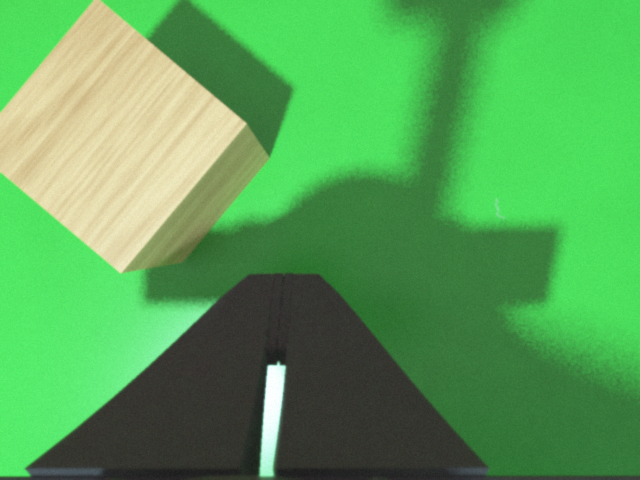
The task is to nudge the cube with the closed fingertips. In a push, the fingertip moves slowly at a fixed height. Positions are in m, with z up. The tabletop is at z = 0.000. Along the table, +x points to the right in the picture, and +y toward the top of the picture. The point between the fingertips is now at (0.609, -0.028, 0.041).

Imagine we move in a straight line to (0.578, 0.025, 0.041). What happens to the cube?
It slides, and turns counterclockwise by about 25° (seen from above).

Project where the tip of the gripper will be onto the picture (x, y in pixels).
(168, 80)

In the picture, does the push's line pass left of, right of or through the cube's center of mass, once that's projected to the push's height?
Right of it

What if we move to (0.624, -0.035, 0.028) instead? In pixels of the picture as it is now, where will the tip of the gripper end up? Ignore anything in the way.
(339, 299)

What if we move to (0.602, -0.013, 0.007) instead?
(275, 227)

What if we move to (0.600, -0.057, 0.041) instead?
(251, 390)

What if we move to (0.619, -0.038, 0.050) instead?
(324, 325)

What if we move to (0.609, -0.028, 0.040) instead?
(285, 280)

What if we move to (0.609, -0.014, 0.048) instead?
(282, 230)

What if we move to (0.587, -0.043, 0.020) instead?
(221, 322)

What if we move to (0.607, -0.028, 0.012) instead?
(287, 272)
